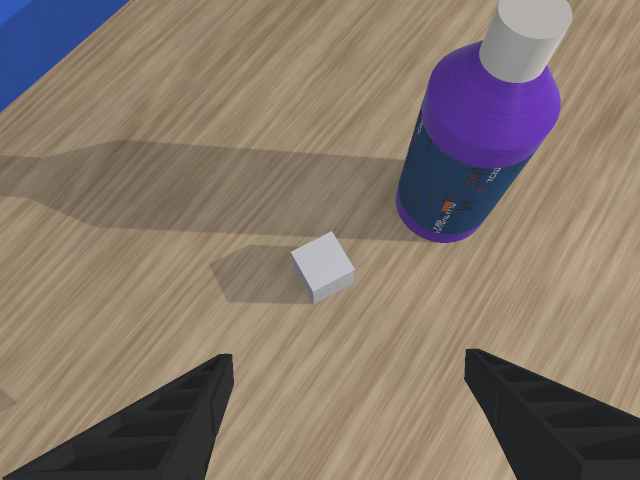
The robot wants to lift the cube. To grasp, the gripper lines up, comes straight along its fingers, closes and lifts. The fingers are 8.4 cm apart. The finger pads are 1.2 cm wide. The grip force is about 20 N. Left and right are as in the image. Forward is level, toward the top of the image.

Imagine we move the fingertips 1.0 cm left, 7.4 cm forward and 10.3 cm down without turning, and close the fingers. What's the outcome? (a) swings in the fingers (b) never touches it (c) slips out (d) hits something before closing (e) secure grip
e

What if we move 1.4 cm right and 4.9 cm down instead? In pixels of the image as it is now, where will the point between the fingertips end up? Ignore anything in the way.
(375, 381)

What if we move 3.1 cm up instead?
(354, 352)
